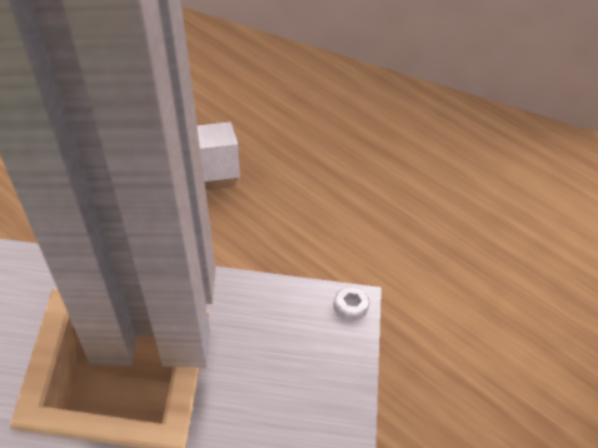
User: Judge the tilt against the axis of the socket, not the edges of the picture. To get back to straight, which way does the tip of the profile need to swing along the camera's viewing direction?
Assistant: Toward the camera
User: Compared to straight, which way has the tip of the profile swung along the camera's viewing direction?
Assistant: Away from the camera
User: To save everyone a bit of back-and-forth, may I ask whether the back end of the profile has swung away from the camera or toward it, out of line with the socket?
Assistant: Toward
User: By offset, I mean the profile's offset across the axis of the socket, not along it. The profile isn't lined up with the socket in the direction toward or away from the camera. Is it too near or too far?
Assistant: Too far
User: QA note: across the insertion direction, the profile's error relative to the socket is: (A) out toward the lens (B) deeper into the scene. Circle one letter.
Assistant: B
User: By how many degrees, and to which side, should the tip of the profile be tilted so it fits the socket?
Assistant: 8° to the left
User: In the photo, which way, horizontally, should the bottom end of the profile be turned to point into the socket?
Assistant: Left
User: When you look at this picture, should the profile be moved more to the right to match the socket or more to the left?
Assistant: left
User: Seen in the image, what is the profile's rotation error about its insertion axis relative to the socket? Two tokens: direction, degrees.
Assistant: anticlockwise 3
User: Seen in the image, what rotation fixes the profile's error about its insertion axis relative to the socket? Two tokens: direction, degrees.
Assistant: clockwise 3
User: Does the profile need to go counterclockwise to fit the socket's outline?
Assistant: No
